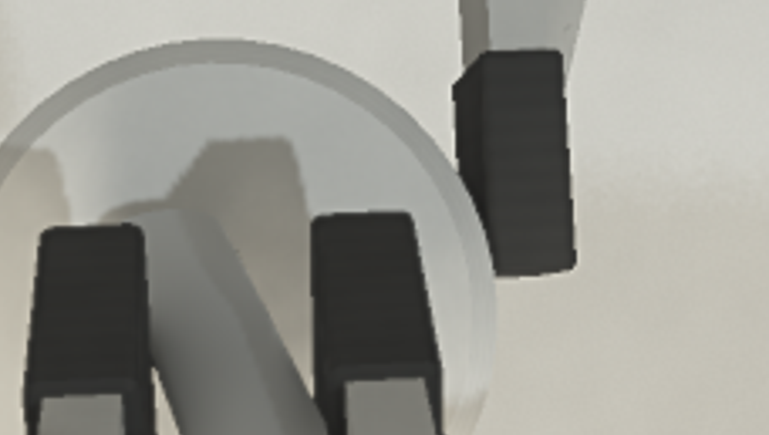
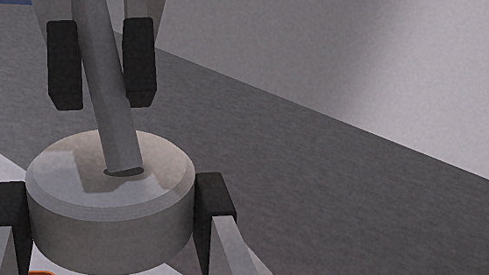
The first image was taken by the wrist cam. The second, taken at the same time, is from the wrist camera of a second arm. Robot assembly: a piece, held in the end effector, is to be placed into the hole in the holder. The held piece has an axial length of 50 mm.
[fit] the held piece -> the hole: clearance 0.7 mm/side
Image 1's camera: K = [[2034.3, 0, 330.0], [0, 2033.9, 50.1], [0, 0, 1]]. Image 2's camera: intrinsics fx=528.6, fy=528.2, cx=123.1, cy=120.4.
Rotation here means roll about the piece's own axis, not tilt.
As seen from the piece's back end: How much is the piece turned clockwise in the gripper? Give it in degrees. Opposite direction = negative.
2

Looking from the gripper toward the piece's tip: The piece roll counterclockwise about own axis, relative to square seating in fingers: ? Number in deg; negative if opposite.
-2

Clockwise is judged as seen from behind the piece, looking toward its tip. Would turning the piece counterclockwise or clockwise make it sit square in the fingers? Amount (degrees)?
counterclockwise, 2°
